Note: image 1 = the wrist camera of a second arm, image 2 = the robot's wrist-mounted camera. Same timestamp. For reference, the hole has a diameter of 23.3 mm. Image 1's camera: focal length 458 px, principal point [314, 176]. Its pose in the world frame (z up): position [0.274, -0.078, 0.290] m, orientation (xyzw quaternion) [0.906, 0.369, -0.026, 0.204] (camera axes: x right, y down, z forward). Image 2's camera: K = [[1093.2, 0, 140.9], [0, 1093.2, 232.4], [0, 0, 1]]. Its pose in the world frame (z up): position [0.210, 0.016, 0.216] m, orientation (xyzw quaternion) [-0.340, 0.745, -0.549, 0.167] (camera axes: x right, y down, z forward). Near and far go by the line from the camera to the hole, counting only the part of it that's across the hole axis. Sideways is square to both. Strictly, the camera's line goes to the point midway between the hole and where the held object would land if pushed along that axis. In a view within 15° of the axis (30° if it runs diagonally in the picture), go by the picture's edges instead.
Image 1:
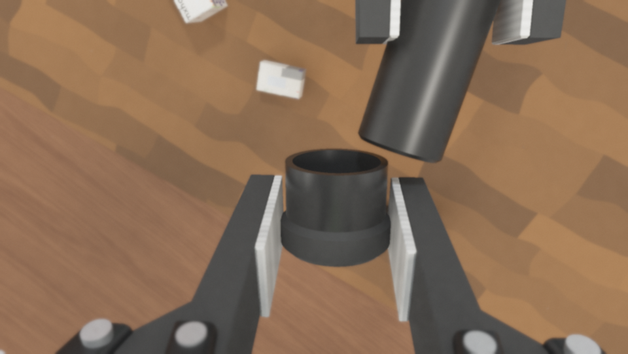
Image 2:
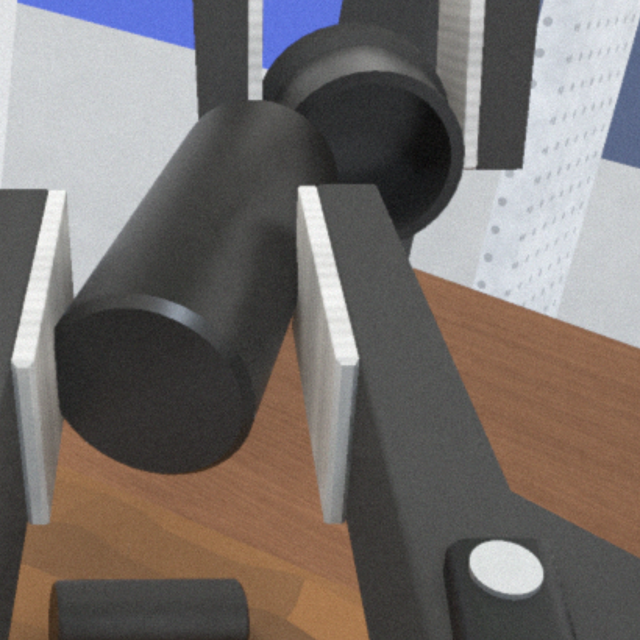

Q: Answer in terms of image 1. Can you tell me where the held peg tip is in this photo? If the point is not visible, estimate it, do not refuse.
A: [397, 149]

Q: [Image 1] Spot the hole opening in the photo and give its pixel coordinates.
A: [336, 160]

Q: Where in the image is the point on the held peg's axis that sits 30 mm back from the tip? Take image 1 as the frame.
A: [437, 34]

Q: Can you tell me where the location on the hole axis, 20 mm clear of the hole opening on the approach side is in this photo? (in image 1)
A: [337, 83]

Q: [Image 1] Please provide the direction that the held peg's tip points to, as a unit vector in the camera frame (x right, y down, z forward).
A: [-0.29, 0.93, 0.21]

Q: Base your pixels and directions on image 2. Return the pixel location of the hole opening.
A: [368, 162]

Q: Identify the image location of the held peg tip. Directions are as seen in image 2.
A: [258, 171]

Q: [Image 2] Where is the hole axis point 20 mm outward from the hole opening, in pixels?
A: [394, 217]

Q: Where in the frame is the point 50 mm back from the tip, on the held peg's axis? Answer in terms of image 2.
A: [152, 378]

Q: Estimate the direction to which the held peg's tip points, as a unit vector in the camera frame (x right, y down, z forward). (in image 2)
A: [0.31, -0.47, 0.82]

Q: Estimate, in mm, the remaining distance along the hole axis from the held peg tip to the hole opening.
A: 3.2 mm

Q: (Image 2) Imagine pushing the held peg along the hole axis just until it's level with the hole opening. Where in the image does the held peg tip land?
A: [257, 163]

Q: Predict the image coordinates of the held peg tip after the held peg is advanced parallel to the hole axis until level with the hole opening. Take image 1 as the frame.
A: [397, 161]

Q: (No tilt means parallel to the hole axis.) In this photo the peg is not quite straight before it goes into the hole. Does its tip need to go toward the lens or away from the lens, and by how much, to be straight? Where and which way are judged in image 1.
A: Away from the lens, 7°

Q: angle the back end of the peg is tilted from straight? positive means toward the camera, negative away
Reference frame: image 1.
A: -7°

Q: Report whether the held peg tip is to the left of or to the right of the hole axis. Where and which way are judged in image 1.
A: right
